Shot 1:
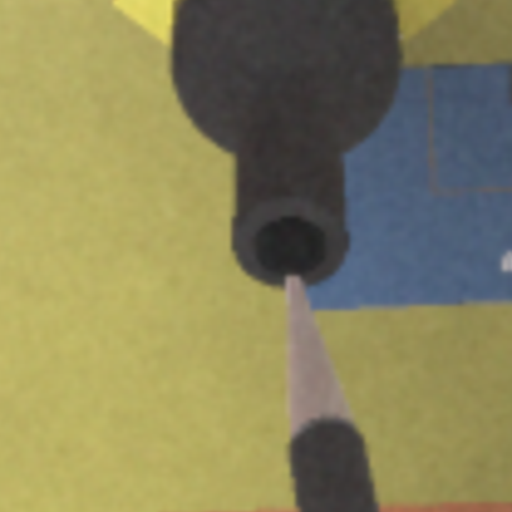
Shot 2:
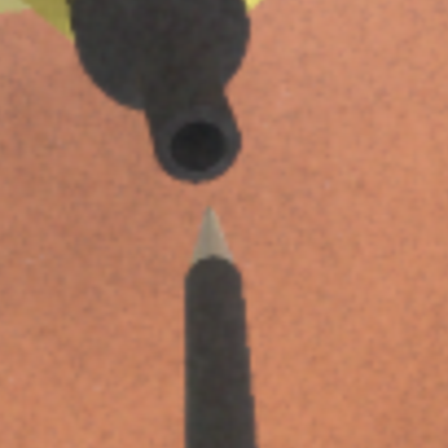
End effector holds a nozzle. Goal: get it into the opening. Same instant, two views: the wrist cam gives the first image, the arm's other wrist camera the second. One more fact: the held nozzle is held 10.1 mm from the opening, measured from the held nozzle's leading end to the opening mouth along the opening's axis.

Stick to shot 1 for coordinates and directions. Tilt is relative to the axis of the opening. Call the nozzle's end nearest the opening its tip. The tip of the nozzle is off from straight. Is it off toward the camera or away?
toward
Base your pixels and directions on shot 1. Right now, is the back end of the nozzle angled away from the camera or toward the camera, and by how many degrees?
Away from the camera, 8 degrees
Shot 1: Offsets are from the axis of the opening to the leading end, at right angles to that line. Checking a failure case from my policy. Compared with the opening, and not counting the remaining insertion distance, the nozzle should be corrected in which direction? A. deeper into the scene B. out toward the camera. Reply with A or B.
A
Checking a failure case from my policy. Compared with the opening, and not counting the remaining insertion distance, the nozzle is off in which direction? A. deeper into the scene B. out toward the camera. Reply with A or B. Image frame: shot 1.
B
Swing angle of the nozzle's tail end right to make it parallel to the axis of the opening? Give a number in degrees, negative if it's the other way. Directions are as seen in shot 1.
-7
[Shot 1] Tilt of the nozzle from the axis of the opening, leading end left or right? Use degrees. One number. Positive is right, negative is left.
-7
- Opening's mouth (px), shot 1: (290, 246)
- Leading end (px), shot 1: (292, 279)
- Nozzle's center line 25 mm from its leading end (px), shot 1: (334, 490)
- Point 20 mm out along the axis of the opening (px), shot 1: (293, 377)
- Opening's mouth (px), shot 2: (198, 146)
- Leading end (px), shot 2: (209, 211)
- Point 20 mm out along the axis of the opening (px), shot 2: (223, 228)
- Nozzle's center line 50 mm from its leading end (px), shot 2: (220, 423)
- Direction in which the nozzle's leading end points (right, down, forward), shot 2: [0.09, -0.48, 0.88]
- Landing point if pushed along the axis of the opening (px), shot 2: (197, 171)
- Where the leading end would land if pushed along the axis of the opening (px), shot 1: (291, 216)
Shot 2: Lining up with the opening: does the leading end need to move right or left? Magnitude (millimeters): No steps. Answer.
Right, 1.0 mm
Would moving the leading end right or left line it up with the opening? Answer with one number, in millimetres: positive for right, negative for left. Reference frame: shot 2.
1.0
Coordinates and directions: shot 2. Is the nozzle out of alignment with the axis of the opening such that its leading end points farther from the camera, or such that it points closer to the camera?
Farther
